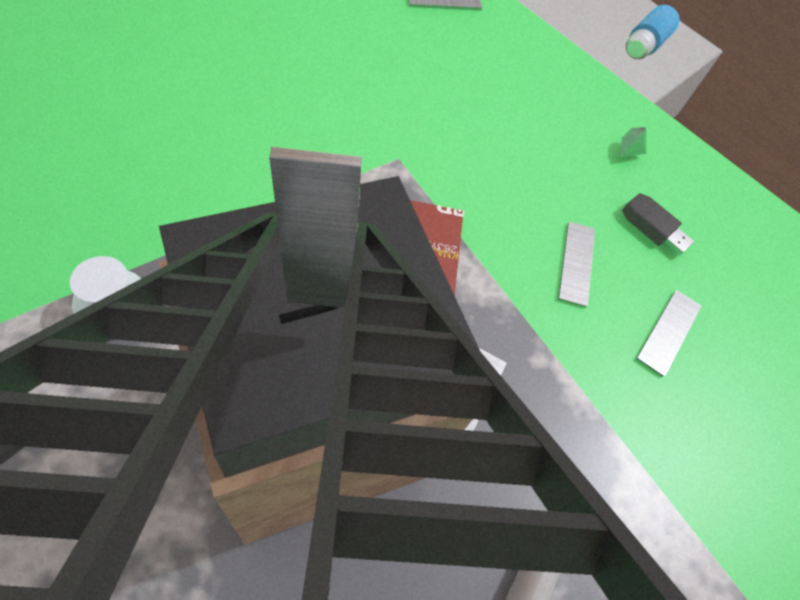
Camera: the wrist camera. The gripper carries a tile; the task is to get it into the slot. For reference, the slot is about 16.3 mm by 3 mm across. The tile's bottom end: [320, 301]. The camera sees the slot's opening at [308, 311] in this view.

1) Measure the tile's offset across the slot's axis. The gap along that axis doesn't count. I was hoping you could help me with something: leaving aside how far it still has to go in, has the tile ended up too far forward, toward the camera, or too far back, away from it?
forward
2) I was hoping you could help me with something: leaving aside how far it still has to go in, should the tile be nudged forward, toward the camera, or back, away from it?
back
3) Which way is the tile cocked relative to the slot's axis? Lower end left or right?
Right
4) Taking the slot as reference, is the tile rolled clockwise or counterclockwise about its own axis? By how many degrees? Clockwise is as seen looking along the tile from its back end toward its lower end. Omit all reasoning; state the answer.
24° clockwise
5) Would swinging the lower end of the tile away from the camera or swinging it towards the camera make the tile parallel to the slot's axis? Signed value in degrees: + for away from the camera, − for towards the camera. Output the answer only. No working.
-1
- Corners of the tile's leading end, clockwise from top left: [289, 293], [352, 299], [351, 308], [287, 302]
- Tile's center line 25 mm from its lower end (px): [318, 247]
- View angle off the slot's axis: 27°
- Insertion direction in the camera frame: [-0.14, 0.48, 0.87]
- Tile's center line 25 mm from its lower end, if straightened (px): [322, 246]
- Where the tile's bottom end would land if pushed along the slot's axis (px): [318, 328]
